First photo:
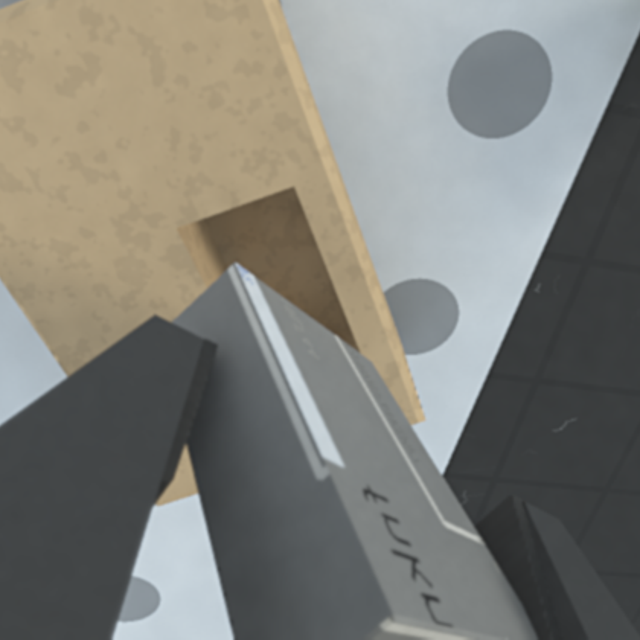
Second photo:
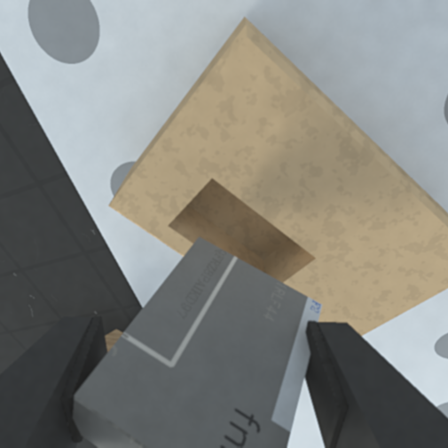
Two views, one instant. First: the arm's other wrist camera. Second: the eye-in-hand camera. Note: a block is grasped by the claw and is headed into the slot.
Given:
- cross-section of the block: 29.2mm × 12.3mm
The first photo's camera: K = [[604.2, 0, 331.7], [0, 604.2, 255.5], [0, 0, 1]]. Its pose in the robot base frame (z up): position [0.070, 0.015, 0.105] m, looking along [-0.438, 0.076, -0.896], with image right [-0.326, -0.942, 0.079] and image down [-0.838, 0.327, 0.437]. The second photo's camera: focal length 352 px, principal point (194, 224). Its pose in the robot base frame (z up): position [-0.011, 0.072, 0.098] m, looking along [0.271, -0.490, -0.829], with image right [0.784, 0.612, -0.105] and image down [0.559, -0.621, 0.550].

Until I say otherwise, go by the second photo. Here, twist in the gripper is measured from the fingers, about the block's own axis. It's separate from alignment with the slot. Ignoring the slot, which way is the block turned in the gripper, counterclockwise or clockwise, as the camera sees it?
It's turned clockwise in the gripper.

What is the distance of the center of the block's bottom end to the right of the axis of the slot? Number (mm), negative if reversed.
1

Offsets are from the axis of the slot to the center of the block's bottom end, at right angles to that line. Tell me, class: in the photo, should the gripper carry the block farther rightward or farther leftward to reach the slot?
It should carry it farther leftward.

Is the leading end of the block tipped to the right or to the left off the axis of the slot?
right

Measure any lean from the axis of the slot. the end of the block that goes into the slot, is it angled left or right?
right

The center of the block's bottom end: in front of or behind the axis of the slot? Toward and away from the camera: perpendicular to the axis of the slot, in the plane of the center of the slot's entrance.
behind

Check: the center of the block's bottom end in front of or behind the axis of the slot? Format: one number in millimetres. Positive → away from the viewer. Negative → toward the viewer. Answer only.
2

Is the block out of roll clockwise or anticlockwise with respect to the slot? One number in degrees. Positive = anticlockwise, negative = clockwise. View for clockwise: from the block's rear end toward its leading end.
21
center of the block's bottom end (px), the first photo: (276, 347)
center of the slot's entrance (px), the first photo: (279, 306)
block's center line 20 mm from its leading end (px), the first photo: (334, 473)
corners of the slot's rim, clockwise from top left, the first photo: (176, 228), (294, 186), (368, 373), (267, 406)
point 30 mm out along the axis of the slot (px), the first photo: (280, 447)
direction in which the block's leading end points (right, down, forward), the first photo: [-0.37, -0.55, 0.75]
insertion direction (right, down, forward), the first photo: [-0.08, -0.44, 0.90]
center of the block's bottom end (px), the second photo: (248, 286)
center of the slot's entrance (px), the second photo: (242, 242)
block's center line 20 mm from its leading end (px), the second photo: (213, 356)
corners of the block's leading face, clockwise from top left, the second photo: (199, 235), (322, 303), (296, 334), (186, 271)
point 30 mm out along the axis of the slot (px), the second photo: (243, 338)
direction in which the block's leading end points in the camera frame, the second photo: [0.44, -0.52, 0.74]
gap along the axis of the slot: 14 mm
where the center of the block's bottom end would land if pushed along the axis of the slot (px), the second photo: (247, 247)
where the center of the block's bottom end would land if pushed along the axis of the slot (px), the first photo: (276, 294)

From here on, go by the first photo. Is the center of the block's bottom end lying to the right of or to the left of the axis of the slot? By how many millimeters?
0 mm

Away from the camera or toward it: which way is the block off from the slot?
toward

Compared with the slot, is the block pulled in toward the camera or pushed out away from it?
Pulled in
